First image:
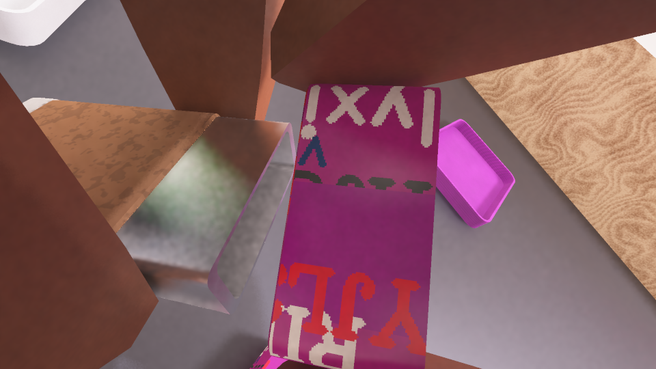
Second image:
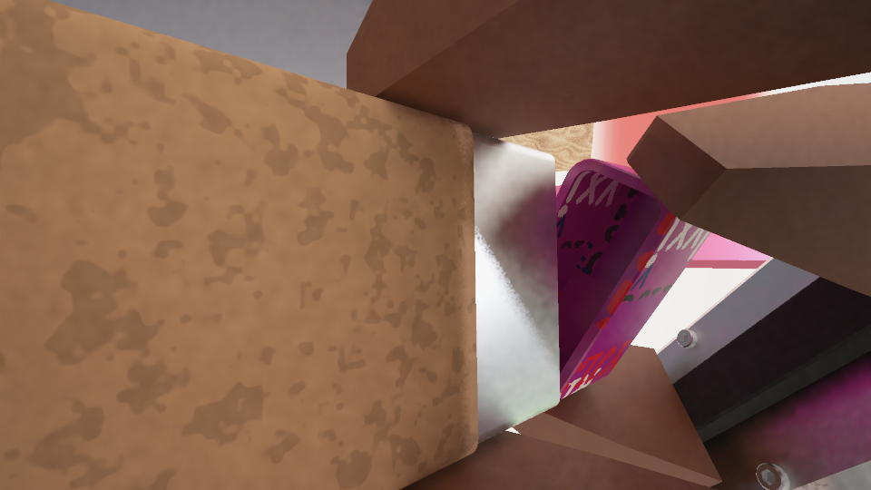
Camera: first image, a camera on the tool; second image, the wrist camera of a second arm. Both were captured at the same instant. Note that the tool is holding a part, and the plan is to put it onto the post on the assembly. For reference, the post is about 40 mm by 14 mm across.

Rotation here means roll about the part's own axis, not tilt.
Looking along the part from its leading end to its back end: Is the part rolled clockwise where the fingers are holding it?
no

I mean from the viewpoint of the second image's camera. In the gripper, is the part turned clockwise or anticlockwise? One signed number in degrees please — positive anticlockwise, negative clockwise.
10

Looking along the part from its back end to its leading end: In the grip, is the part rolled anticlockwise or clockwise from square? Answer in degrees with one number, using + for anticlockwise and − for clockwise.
-10
